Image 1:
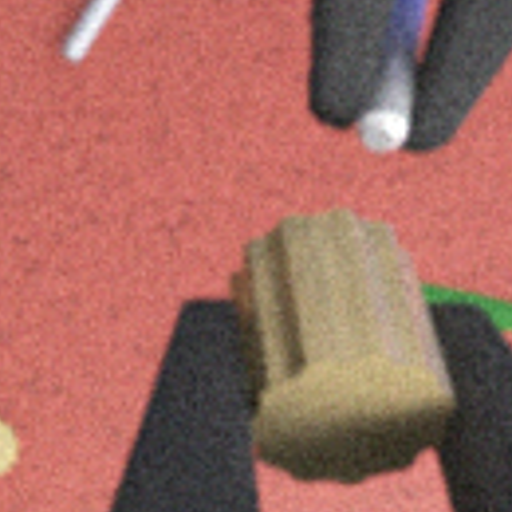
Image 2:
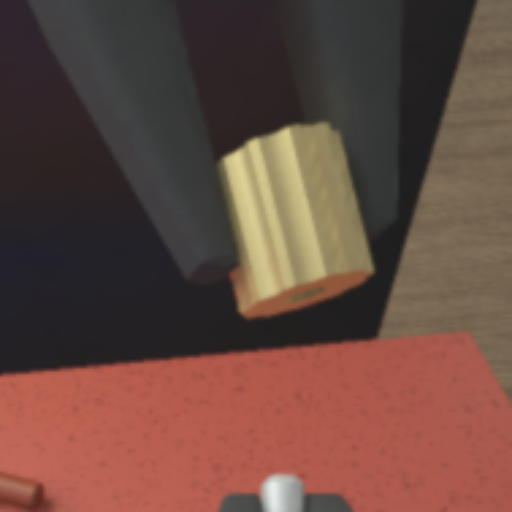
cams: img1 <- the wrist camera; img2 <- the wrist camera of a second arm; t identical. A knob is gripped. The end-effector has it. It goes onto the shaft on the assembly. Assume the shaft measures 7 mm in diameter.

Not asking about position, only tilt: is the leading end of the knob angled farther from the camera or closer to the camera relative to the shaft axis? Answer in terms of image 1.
farther
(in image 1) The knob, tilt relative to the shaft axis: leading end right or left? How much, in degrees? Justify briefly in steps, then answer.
Leading end at [319, 278]
20 mm back along its center line: [345, 403]
If it were straight, that would be at [290, 408]
The difference has a component of 52.6 px right
At about 9.33 px/mm, that's 52.6 / 9.33 = 5.6 mm
Its back end leans asin(5.6 / 20) = 16° that way, so its leading end points left
Answer: 16° left
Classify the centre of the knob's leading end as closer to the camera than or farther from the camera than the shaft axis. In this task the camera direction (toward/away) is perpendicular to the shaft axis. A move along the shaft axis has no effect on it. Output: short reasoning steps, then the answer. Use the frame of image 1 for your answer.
Image 1: leading end at [319, 278], shaft at [379, 137]
Image 2: leading end at [305, 294], shaft at [282, 477]
Let g be the gap along the axis, d the offset away from image 1's camera, and s the offset to the right in image 1
s ≈ -3.9 mm
In image 1 it looks 17.6 mm out along the axis: 0.64 g + 0.77 d + 0.02 s = 17.6
In image 2 it looks 30.4 mm out along the axis: 0.99 g - 0.14 d + 0.06 s = 30.4
Solving: g = 30.6 mm, d = -2.5 mm
Answer: closer
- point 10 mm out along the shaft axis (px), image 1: [369, 185]
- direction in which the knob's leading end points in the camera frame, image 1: [-0.01, -0.71, 0.71]
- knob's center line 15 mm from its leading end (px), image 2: [283, 207]
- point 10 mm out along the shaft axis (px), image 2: [280, 418]
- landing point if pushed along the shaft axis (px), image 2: [310, 475]
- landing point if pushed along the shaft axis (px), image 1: [354, 119]
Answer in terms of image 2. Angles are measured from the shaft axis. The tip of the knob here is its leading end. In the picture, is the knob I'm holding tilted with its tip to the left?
No
